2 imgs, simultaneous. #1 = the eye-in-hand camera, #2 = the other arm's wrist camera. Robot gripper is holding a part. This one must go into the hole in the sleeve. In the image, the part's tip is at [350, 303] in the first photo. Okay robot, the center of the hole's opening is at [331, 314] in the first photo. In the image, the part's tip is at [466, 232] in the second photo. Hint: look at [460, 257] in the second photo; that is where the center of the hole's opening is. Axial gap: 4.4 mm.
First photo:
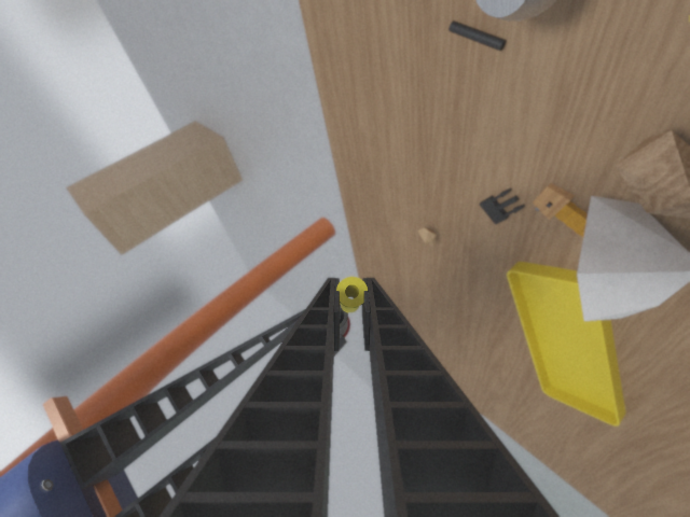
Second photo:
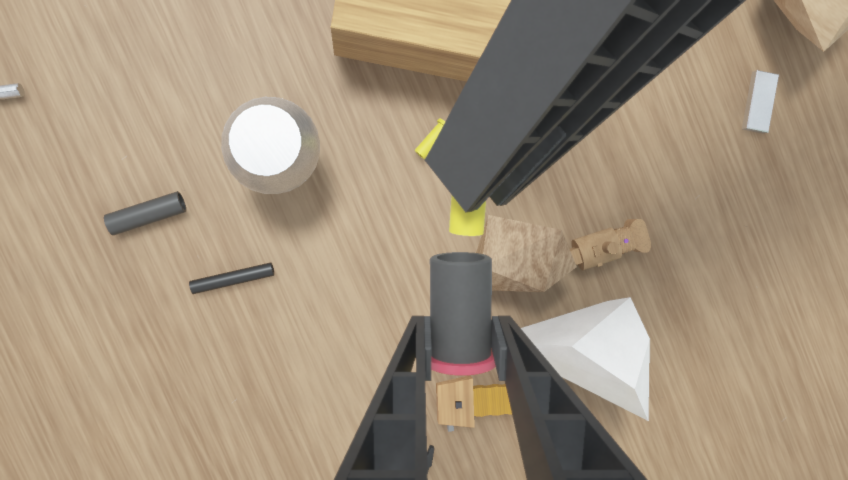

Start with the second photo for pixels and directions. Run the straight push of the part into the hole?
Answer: Not yet. Swing the part's back end 4° left and 2° to the far side, pivoting on its tip. Move the part 1.3 mm left and 8.5 mm to the near side. Then push it straight in.
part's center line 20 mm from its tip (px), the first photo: [351, 294]
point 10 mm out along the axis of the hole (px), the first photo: [331, 308]
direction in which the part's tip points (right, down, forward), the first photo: [-0.01, 0.28, 0.96]
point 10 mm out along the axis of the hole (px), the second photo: [460, 213]
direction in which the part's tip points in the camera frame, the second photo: [-0.06, 0.98, 0.20]
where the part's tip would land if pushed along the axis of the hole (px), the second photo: [466, 250]
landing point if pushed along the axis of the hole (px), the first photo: [349, 305]
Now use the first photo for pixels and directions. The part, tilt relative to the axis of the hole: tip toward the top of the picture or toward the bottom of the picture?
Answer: up
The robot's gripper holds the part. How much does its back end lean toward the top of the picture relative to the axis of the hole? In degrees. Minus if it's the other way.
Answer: -4
